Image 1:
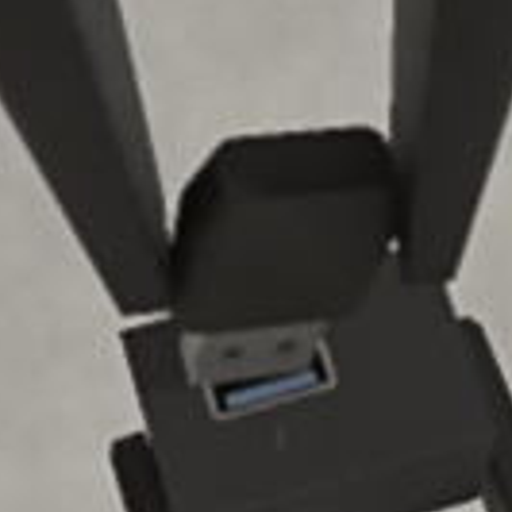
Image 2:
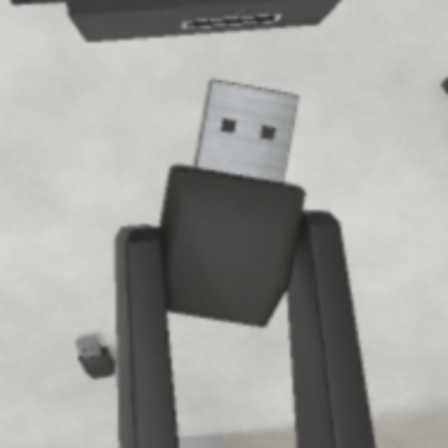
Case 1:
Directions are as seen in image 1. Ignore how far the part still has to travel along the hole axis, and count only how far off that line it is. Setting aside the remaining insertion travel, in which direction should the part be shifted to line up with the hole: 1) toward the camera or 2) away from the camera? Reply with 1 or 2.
2
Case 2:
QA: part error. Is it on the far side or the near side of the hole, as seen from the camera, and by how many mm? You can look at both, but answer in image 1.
Near side, 1.3 mm
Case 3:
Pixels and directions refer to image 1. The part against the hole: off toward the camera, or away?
toward the camera
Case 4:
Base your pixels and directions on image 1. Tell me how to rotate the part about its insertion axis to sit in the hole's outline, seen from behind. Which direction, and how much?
Counterclockwise, 3 degrees
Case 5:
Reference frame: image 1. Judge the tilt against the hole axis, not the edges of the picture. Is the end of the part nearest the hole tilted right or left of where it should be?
left
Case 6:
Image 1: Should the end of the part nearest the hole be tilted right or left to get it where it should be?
right
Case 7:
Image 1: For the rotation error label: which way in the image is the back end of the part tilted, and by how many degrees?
Right, 14°
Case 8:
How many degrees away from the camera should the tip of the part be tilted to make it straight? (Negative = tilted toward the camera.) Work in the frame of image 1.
6°
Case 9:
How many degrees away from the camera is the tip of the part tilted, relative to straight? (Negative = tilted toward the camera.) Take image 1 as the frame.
-6°
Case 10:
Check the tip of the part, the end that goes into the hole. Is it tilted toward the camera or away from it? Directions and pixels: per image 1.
Toward the camera
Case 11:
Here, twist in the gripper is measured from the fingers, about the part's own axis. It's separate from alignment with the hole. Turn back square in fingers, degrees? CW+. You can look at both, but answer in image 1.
+9°
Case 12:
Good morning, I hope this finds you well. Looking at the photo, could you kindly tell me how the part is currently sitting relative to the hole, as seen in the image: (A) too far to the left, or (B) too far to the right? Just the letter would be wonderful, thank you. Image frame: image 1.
A
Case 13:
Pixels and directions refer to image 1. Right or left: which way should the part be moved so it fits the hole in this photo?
right
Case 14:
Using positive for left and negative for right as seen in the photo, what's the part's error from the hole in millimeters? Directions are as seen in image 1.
+2.1 mm
